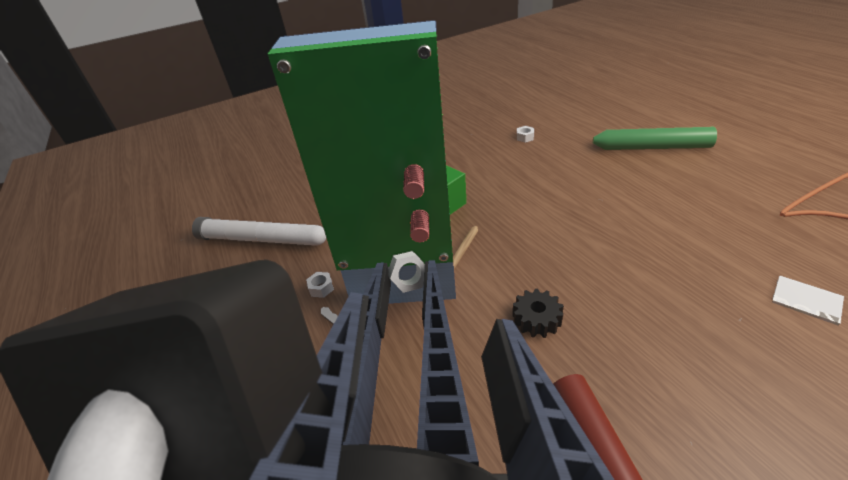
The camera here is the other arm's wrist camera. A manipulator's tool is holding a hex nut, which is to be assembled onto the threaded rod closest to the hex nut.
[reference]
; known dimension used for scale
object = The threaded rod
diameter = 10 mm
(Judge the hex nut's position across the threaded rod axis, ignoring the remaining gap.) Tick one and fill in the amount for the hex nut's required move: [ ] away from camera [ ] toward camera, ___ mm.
Toward camera, 1 mm

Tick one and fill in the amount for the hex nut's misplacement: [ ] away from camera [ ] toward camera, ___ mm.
Away from camera, 1 mm

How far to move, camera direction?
1 mm toward the camera.

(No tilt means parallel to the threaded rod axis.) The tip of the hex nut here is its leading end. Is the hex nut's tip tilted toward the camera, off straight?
No.

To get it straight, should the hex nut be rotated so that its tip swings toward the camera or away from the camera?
Toward the camera

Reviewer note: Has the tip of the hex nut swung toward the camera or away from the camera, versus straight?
The tip has swung 31° away from the camera.

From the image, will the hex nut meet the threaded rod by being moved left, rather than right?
No

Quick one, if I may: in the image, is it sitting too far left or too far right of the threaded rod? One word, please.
left

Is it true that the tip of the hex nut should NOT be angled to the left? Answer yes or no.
yes

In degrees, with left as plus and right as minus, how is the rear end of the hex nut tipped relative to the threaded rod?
-14°
